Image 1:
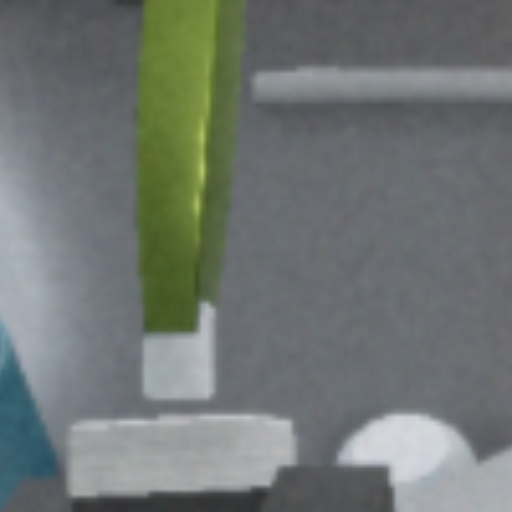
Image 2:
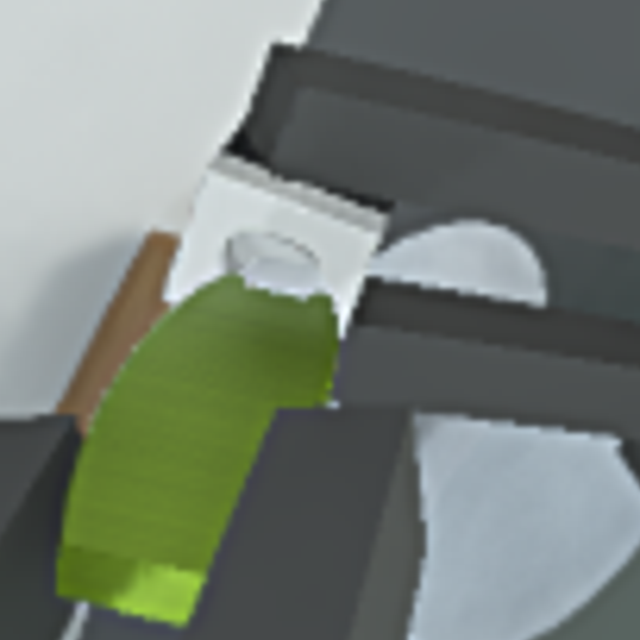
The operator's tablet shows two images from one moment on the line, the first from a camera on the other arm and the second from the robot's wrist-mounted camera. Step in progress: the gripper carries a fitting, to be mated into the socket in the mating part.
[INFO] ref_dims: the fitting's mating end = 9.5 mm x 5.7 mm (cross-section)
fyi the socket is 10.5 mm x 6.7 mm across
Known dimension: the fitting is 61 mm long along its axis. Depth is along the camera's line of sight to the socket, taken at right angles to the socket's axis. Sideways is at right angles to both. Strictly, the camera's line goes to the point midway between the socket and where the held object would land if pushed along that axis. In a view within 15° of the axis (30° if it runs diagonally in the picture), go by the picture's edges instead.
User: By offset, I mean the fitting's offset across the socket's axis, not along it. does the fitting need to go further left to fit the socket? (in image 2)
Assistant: yes

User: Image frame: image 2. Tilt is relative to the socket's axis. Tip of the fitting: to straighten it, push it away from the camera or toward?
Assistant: Toward

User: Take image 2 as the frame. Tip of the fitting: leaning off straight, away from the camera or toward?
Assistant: Away

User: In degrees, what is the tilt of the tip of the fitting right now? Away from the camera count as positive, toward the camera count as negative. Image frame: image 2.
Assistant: +2.5°

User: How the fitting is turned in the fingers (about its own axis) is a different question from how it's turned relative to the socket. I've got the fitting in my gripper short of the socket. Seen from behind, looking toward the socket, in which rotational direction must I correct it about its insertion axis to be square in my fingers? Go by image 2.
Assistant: Counter-clockwise

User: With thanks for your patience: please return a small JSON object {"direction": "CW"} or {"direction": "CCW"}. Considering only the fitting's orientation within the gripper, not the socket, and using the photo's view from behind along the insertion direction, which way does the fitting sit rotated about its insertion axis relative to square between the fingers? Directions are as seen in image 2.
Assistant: {"direction": "CW"}

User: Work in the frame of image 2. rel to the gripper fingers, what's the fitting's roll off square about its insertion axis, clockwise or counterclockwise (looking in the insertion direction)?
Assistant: clockwise

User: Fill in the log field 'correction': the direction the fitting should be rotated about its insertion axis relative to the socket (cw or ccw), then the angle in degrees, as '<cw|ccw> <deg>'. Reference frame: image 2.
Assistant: cw 8.7
